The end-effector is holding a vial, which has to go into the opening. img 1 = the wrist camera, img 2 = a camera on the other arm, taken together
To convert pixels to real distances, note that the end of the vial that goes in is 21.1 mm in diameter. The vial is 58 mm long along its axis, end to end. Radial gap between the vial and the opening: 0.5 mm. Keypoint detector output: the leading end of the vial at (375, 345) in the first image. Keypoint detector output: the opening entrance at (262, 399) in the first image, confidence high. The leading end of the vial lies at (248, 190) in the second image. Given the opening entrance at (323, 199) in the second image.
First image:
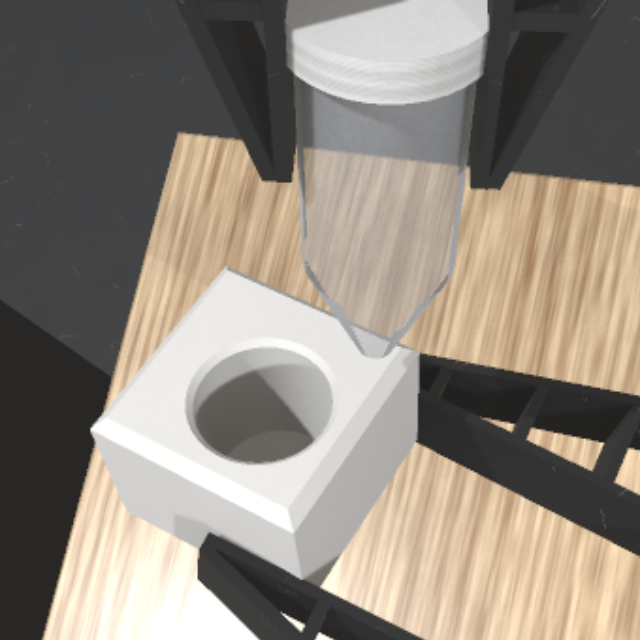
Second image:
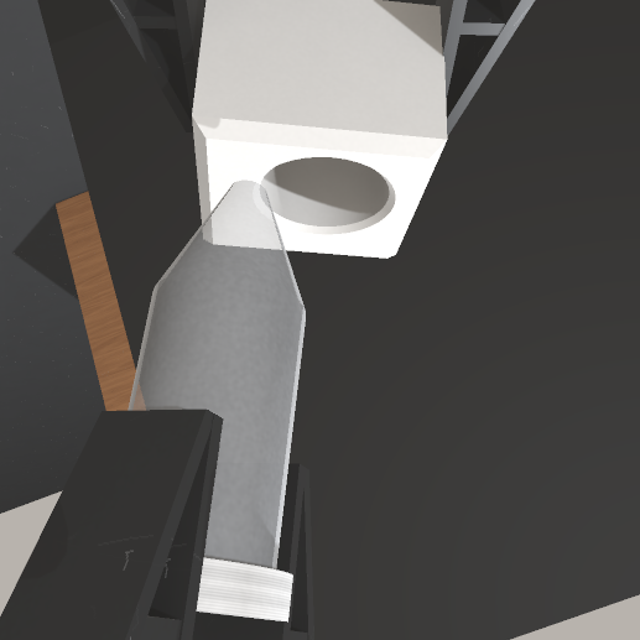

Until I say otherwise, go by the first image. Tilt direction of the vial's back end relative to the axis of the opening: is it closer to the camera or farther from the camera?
Farther

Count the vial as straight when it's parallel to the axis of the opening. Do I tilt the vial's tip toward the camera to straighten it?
No.

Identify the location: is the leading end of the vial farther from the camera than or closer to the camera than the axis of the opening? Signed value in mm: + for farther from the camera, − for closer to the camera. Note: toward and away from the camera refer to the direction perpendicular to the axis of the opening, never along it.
1.9

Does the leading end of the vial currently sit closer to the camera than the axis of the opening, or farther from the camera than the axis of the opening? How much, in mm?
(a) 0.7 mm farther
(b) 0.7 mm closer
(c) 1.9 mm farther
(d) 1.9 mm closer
c

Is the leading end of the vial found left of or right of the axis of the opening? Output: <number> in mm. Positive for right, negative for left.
18.3
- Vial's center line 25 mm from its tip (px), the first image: (379, 220)
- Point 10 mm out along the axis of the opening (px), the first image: (254, 360)
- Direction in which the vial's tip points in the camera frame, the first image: [-0.02, 0.53, 0.85]
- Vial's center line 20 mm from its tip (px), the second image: (228, 314)
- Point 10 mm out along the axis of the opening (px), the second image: (321, 251)
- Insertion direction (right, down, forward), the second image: [0.04, -0.93, 0.36]
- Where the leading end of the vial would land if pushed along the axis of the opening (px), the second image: (252, 144)
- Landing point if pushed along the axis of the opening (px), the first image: (376, 377)
